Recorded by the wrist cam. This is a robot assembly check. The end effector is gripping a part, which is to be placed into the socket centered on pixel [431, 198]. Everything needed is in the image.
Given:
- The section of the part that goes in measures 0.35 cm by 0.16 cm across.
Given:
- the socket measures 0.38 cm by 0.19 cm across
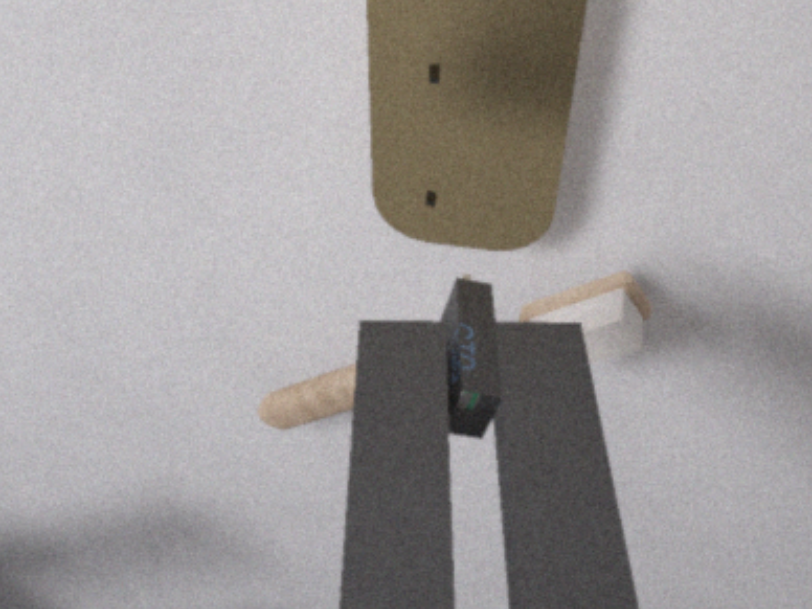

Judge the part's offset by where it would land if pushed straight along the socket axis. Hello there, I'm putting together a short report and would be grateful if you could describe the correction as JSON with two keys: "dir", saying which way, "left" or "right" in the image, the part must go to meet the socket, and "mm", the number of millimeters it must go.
{"dir": "left", "mm": 9.4}

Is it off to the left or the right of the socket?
right

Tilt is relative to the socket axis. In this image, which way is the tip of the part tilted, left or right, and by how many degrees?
Left, 11.0 degrees

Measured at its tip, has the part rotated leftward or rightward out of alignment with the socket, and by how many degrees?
Leftward, 11.0°

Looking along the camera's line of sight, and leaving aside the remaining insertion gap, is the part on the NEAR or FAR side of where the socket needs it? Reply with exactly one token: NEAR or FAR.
NEAR

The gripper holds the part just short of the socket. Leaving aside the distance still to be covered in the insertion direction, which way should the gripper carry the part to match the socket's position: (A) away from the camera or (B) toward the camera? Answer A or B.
A
